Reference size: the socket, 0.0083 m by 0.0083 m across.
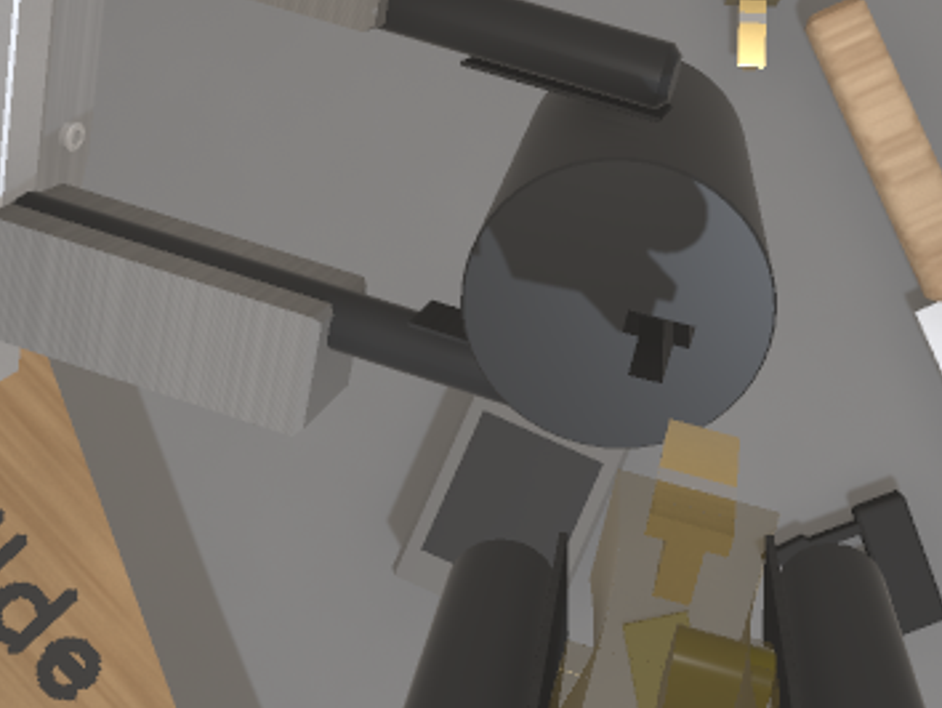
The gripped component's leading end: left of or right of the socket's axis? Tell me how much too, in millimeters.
right, 4.8 mm
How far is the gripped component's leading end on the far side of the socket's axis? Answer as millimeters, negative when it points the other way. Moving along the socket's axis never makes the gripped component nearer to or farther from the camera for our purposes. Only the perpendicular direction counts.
1.4
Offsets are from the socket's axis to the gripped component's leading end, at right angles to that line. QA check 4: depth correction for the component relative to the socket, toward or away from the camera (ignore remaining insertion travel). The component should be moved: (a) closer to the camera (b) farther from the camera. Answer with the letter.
a
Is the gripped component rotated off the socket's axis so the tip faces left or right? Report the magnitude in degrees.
right, 4°
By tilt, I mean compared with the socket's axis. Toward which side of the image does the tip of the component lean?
Right
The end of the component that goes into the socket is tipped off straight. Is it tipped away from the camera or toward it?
away
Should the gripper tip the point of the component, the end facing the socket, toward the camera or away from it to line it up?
Toward the camera
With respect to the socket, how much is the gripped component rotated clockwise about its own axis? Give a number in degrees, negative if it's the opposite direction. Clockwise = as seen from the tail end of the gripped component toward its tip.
-1
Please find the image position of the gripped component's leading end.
[696, 459]
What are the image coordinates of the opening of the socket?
[653, 349]
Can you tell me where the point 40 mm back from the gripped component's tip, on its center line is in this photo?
[662, 695]
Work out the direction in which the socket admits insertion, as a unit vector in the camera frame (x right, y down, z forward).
[0.01, -0.31, 0.95]
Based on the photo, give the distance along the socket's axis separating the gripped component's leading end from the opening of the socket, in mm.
23.3 mm
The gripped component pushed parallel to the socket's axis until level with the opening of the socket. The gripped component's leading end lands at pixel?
[693, 359]
